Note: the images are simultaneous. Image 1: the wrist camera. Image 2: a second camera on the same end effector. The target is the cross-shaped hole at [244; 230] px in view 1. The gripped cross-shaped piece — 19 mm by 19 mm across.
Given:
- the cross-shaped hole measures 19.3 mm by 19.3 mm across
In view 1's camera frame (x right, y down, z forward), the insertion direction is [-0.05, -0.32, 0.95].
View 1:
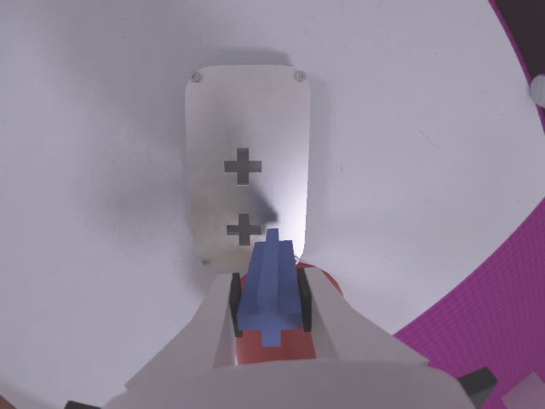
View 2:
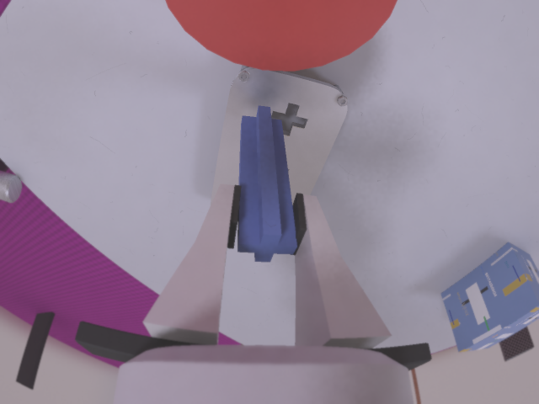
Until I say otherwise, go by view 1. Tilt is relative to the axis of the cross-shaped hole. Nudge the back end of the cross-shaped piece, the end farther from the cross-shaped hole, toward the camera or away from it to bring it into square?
Away from it

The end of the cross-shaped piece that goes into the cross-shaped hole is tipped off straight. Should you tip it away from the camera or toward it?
toward
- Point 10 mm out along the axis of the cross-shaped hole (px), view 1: (243, 238)
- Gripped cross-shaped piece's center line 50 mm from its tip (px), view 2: (264, 205)
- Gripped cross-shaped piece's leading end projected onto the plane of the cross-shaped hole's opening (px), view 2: (261, 109)
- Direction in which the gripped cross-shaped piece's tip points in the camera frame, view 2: [-0.05, -0.79, 0.61]
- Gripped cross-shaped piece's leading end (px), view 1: (273, 246)

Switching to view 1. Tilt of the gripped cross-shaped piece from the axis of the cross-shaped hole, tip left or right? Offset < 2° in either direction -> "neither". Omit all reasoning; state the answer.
Right

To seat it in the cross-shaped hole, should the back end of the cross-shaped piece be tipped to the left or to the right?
right
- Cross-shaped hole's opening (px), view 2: (289, 120)
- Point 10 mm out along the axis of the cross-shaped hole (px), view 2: (290, 129)
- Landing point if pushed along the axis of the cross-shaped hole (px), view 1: (272, 234)

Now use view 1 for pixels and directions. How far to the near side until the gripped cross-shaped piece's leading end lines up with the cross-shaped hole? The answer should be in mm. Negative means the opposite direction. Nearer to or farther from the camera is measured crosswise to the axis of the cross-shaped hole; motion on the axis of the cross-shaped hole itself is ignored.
2.8

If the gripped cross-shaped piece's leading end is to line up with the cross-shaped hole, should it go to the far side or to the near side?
Near side
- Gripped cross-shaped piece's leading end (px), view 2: (261, 122)

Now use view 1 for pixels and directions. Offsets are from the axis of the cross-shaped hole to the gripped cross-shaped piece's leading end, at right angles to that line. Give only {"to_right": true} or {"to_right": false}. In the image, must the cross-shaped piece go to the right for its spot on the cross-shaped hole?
{"to_right": false}

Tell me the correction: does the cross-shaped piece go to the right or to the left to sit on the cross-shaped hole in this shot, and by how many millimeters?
To the left, 15.7 millimeters
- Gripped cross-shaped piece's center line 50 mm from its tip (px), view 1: (271, 293)

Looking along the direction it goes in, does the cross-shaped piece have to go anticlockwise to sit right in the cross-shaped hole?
No

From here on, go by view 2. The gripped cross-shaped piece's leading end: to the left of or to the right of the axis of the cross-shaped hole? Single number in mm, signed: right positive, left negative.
-14.2
